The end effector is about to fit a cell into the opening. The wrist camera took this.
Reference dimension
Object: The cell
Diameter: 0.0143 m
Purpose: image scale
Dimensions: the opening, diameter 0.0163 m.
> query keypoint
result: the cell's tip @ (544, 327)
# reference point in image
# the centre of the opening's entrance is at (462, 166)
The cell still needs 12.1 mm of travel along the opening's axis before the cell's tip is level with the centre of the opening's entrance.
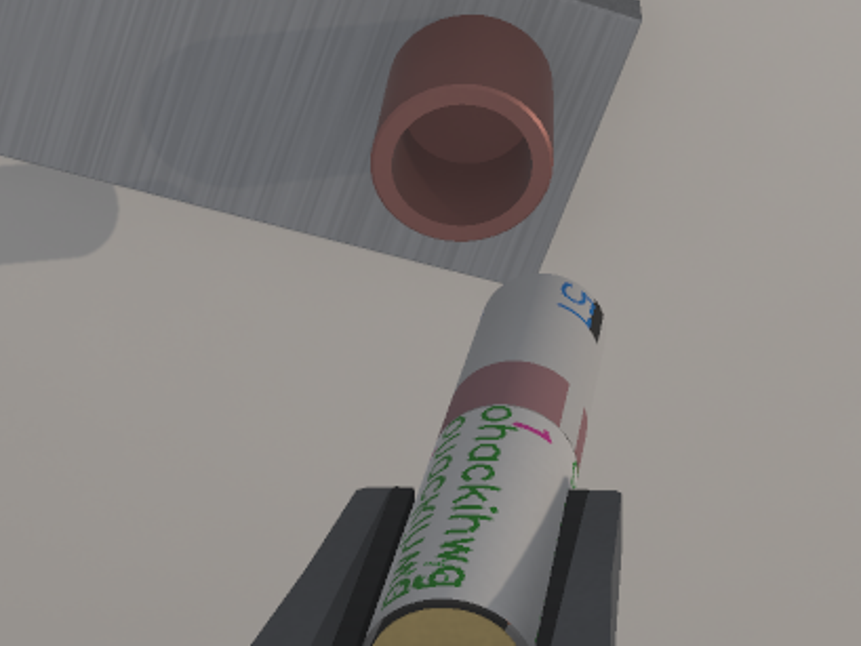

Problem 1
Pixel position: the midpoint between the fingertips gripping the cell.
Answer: (492, 505)
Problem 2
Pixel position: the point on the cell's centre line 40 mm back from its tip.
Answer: (472, 584)
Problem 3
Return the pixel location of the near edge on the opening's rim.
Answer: (465, 104)
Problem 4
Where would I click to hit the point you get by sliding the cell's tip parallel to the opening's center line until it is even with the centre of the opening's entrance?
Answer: (544, 265)
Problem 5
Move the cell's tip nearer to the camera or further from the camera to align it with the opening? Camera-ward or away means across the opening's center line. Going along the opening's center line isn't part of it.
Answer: nearer
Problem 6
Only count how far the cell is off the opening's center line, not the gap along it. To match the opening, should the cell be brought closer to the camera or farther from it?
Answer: Closer
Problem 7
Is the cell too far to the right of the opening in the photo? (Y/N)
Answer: Y
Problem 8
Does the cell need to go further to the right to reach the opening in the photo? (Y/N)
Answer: N
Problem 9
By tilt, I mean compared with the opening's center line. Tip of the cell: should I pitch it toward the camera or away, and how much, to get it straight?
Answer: Toward, 3°
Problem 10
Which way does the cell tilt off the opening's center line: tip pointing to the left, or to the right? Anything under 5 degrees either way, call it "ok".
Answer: right
